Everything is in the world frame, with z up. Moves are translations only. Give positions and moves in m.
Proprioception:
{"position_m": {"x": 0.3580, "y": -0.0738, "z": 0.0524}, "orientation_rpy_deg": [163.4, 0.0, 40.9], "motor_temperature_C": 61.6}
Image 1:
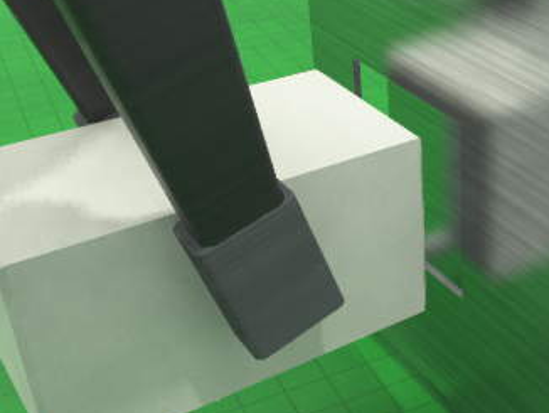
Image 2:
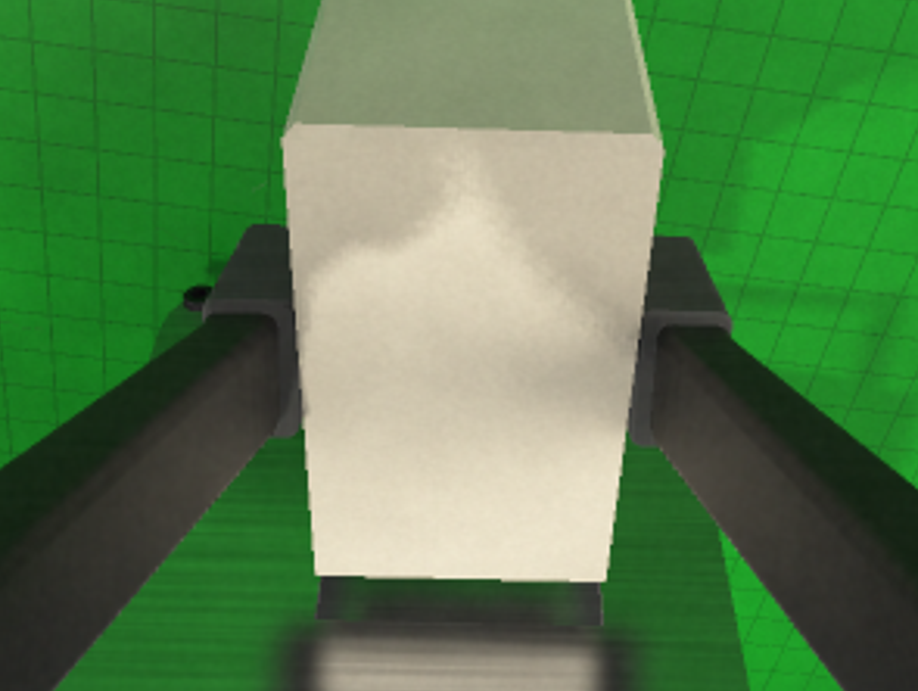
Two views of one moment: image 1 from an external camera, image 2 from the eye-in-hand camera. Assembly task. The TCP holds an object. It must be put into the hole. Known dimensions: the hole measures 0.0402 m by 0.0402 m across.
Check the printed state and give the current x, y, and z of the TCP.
{"x": 0.3580, "y": -0.0738, "z": 0.0524}
